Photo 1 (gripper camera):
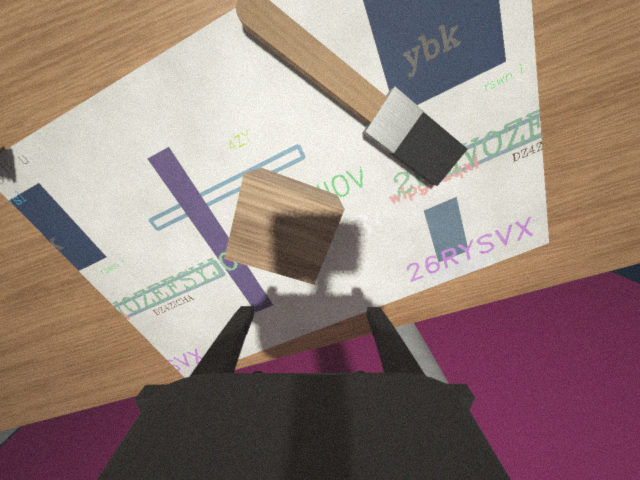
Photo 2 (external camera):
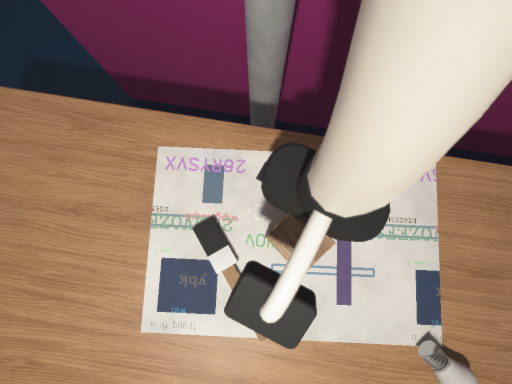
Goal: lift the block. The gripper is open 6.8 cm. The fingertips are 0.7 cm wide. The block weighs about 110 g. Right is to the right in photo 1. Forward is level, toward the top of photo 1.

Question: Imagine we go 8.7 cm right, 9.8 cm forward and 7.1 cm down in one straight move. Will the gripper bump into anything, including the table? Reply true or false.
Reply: true
